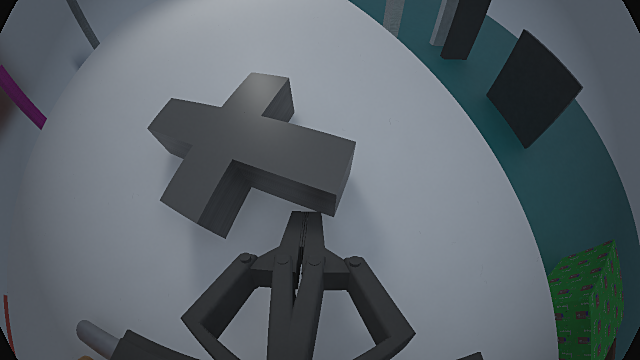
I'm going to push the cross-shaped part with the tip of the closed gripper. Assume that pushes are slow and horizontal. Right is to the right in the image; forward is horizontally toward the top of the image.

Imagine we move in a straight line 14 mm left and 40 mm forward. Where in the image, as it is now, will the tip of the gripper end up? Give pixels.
[285, 156]

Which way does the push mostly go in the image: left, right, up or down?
up

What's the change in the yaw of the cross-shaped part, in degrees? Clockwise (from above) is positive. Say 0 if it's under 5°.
-16
